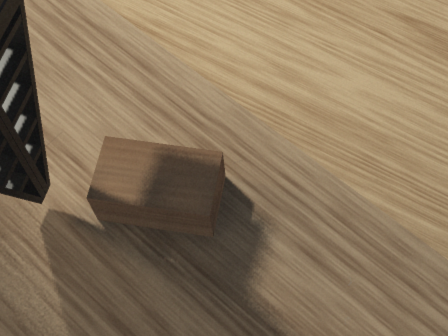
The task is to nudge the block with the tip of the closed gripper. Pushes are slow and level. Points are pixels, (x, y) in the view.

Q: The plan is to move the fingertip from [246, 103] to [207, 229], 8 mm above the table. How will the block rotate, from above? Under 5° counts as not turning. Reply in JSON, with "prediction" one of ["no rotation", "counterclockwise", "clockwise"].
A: {"prediction": "clockwise"}
